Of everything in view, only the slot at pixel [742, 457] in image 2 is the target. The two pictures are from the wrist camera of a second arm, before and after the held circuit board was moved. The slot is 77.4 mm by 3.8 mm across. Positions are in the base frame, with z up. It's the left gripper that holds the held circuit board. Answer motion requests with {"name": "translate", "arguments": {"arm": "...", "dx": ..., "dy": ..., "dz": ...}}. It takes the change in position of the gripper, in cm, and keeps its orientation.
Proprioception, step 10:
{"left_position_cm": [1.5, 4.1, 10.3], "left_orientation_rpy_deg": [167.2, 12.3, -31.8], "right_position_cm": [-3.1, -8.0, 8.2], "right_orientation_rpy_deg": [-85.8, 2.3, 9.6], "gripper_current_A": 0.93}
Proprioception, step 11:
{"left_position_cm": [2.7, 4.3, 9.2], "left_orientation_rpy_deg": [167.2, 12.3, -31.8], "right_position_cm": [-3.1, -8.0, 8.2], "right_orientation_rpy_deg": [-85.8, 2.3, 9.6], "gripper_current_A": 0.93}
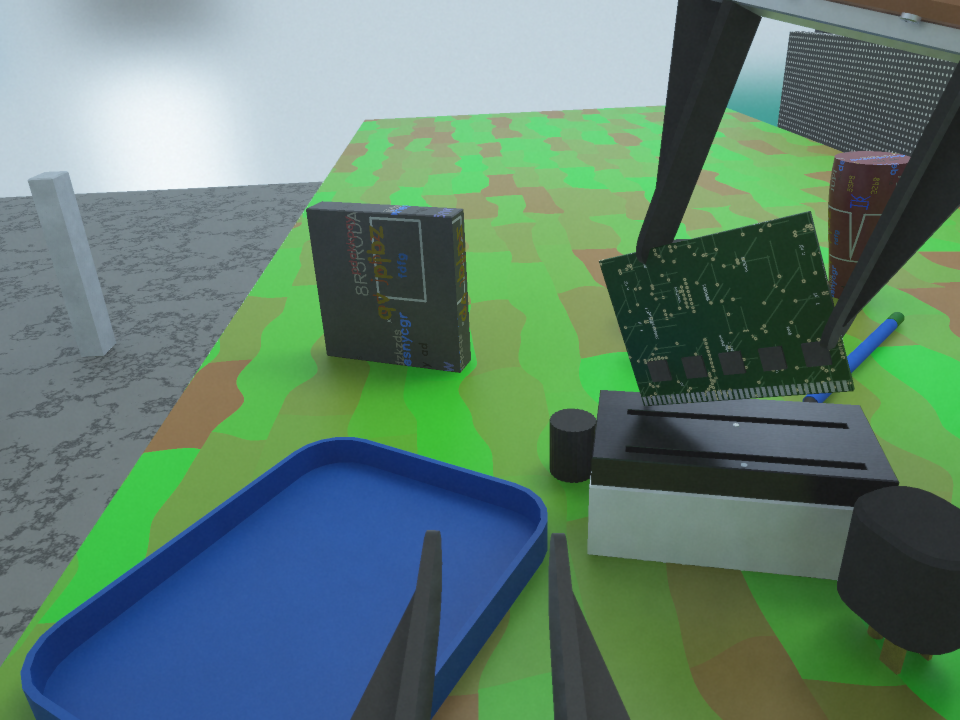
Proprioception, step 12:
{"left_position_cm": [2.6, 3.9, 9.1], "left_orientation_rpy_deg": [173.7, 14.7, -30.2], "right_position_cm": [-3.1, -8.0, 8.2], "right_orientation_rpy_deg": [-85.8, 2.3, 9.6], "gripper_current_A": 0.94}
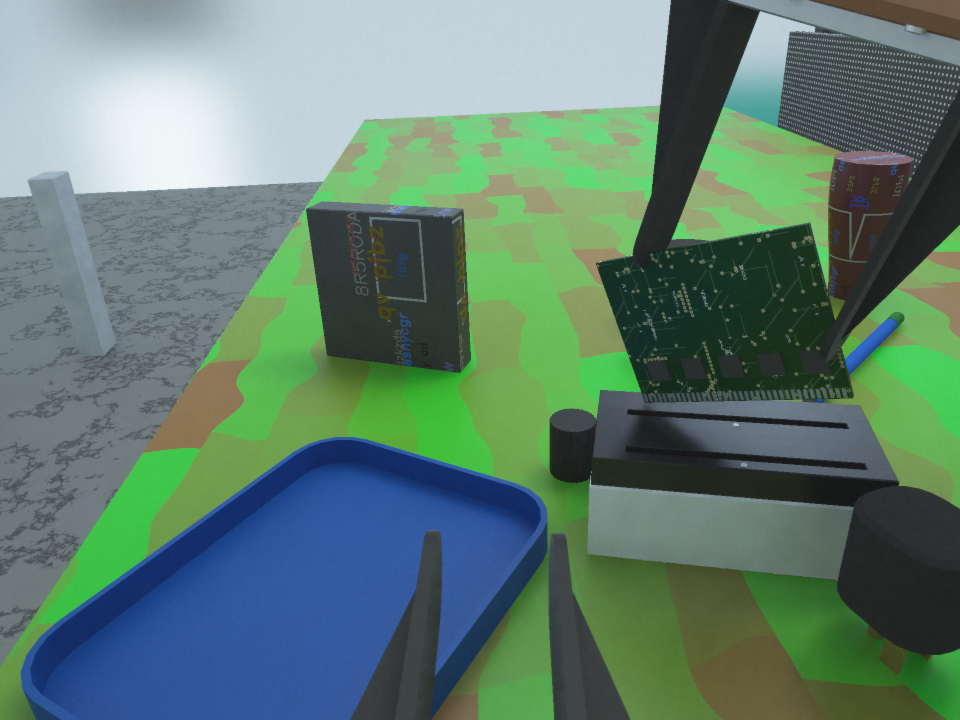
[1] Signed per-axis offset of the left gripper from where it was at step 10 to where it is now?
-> [1.1, -0.2, -1.2]
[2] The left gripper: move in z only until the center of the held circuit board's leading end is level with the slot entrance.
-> {"name": "translate", "arguments": {"arm": "left", "dx": 0.0, "dy": 0.0, "dz": -1.3}}
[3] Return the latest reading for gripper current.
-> 0.94 A
